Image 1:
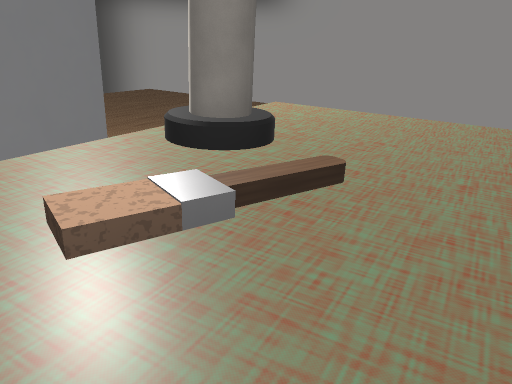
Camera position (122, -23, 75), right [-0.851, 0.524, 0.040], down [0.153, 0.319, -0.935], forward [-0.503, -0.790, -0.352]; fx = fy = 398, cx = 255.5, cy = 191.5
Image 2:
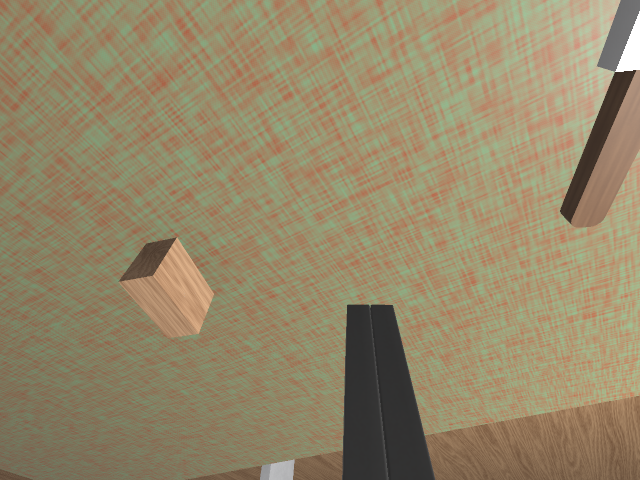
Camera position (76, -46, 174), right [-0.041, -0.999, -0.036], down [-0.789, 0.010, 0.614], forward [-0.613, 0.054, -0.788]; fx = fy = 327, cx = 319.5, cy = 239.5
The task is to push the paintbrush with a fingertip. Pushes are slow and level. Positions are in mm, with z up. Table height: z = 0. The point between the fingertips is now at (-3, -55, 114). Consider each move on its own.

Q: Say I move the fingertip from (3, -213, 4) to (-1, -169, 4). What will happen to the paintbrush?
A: It slides, and turns clockwise by about 25° (seen from above).

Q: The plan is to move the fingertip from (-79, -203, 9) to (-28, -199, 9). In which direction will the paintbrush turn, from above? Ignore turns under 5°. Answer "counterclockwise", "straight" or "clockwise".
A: straight

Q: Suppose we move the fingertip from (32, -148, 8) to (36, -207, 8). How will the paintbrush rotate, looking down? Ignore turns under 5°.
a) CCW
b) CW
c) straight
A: a

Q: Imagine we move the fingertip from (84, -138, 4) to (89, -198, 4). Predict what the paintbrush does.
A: It slides, and turns clockwise by about 25° (seen from above).

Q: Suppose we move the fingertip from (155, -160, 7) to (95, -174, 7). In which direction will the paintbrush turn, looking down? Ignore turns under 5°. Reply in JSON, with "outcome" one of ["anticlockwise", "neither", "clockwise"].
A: {"outcome": "neither"}

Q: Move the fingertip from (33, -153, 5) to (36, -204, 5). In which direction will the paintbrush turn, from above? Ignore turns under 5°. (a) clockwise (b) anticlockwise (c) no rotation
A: b

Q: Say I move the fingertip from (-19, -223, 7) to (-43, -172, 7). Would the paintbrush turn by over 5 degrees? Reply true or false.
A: true

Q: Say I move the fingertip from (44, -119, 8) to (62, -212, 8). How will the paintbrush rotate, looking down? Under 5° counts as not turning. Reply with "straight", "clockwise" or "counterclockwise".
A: clockwise

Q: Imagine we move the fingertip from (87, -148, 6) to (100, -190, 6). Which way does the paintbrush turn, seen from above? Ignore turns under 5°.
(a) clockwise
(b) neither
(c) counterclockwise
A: a
